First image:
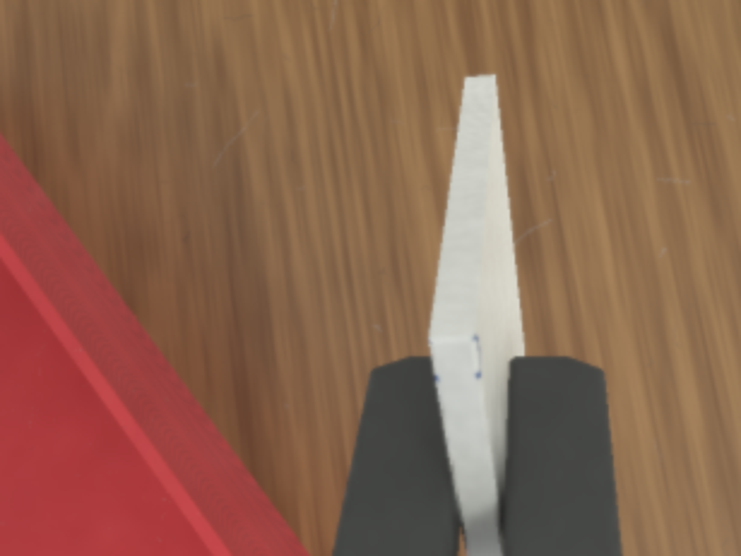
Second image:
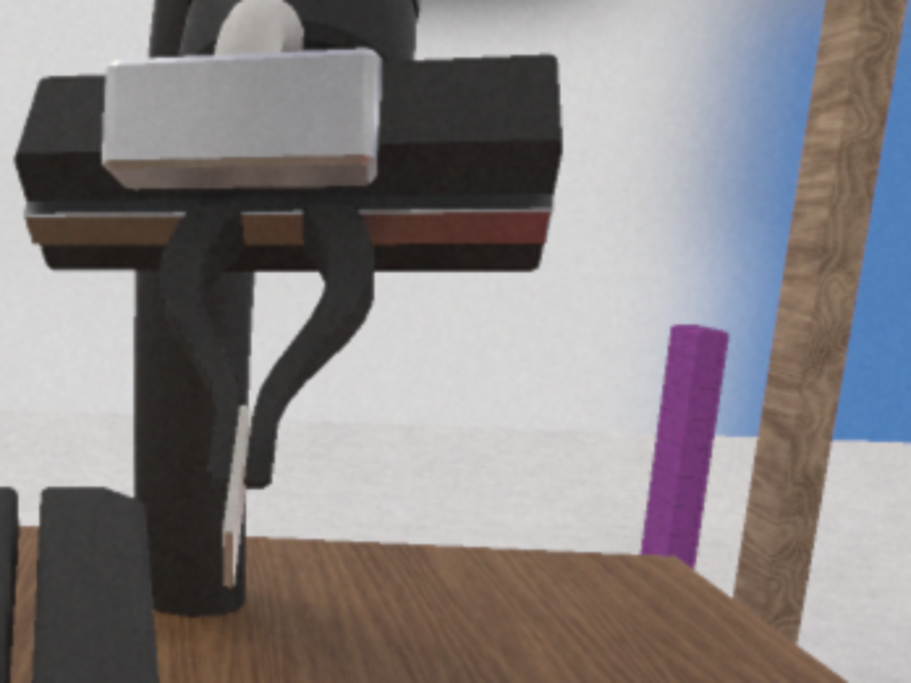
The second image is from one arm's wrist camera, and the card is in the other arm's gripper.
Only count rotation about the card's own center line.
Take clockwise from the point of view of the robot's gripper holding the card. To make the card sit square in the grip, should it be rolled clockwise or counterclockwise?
Clockwise
